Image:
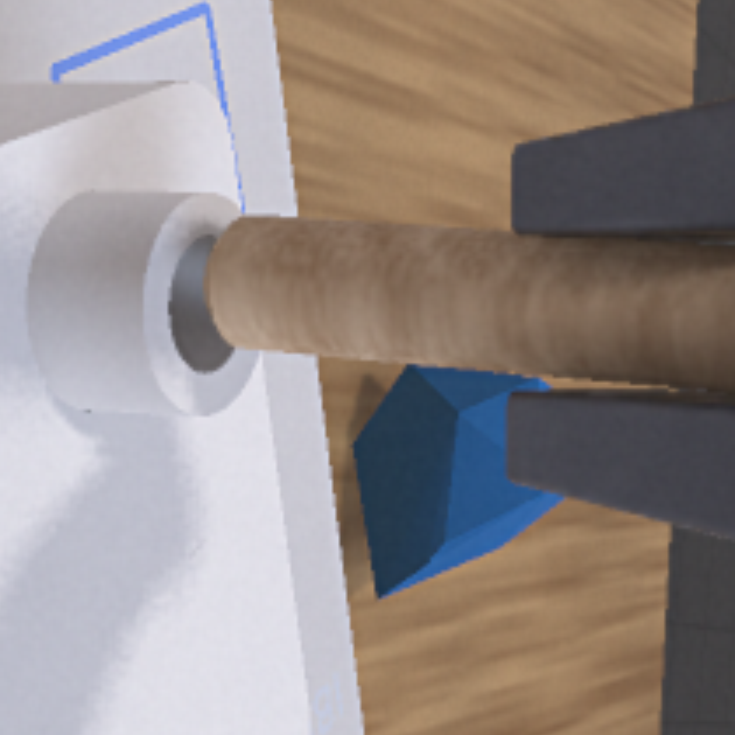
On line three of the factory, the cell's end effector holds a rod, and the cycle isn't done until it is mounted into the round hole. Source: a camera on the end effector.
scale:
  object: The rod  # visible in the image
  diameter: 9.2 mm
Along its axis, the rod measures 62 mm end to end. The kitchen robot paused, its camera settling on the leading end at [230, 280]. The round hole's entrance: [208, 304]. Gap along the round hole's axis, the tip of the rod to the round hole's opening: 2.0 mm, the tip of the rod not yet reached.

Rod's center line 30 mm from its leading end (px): [636, 311]
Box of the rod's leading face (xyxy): [203, 233, 256, 326]
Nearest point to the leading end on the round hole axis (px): [233, 305]
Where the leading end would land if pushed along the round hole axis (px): [205, 279]
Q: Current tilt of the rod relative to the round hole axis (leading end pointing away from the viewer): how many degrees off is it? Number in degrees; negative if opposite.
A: 1
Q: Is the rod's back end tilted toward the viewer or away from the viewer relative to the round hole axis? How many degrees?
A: Toward, 1°
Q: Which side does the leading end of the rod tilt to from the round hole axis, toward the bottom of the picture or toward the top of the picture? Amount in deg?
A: Up, 2°
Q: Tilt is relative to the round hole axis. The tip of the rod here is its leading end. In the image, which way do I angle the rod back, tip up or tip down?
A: Tip down
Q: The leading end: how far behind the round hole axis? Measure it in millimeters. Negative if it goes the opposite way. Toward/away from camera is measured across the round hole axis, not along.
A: -0.5
